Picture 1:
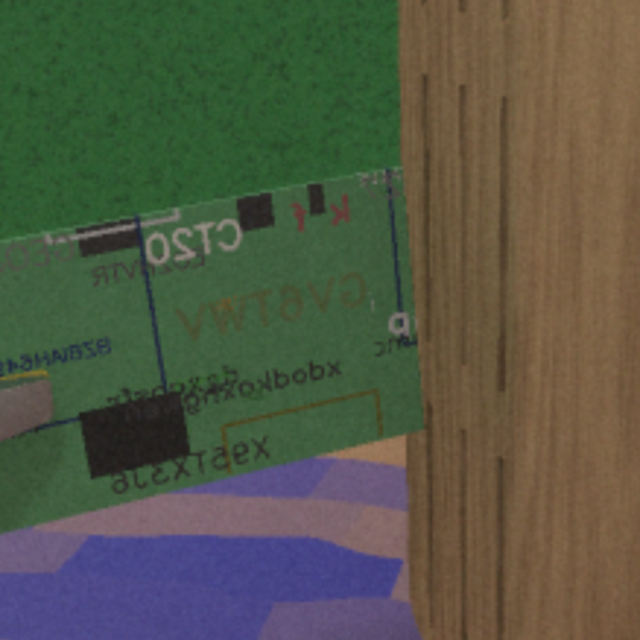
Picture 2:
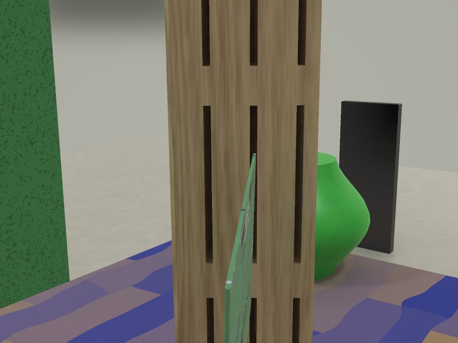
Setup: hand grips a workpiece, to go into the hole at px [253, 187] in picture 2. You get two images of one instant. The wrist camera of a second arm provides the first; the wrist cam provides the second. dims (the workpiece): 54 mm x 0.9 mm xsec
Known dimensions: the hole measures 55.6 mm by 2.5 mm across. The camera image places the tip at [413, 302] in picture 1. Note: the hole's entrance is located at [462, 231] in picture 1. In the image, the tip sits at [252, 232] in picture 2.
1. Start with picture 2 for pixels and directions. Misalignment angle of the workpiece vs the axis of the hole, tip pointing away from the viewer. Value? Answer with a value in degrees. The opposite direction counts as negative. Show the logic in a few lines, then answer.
Tip at [252, 232]
50 mm back along its center line: [240, 314]
If it were straight, that would be at [256, 299]
The difference has a component of 14.0 px away from the viewer
At about 3.83 px/mm, that's 14.0 / 3.83 = 3.7 mm
Its tail end leans asin(3.7 / 50) = 4° that way, so its tip points toward the viewer
=> -4
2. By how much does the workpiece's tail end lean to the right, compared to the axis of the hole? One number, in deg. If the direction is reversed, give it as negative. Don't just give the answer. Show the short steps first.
Tip at [252, 232]
50 mm back along its center line: [240, 314]
If it were straight, that would be at [256, 299]
The difference has a component of 18.0 px to the left
At about 4.15 px/mm, that's 18.0 / 4.15 = 4.3 mm
Its tail end leans asin(4.3 / 50) = 5° that way, so its tip points to the right
=> -5
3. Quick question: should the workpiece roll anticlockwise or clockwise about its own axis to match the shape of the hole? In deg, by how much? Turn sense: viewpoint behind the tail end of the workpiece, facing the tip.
anticlockwise, 2 degrees
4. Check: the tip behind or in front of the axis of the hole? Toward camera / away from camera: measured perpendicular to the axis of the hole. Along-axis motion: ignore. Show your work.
Picture 2: tip at [252, 232], hole at [253, 187]
Picture 1: tip at [413, 302], hole at [462, 231]
Let g be the gap along the axis, d the offset away from picture 2's camera, and s the offset to the right in picture 2
s ≈ -1.8 mm
In picture 2 it looks 14.8 mm out along the axis: 0.24 g + 0.97 d + 0.02 s = 14.8
In picture 1 it looks 11.1 mm out along the axis: 0.89 g + 0.09 d - 0.44 s = 11.1
Solving: g = 10.3 mm, d = 12.7 mm
=> behind
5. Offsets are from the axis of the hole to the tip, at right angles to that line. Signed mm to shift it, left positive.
-1.8 mm
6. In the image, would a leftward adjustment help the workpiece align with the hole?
No
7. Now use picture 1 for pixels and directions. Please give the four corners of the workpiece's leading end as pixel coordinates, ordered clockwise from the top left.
[402, 172], [404, 174], [424, 423], [423, 421]
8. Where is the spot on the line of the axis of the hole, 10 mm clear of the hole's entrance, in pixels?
[415, 238]
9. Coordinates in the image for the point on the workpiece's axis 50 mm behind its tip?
[156, 358]
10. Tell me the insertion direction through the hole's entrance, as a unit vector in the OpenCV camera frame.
[0.92, -0.15, 0.37]
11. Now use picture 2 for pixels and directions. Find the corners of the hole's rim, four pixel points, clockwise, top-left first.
[249, 105], [257, 105], [256, 263], [249, 263]
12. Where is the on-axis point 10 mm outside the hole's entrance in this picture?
[254, 194]
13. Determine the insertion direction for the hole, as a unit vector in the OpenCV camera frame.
[0.02, -0.22, 0.98]
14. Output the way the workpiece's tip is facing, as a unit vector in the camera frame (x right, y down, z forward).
[0.10, -0.29, 0.95]
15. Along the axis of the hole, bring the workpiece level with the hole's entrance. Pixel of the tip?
[251, 223]
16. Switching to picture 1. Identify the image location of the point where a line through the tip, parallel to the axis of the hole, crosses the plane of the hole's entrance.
[461, 294]
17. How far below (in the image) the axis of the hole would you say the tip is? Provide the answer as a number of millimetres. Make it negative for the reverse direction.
+11.9
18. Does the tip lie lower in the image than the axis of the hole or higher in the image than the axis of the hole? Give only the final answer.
lower
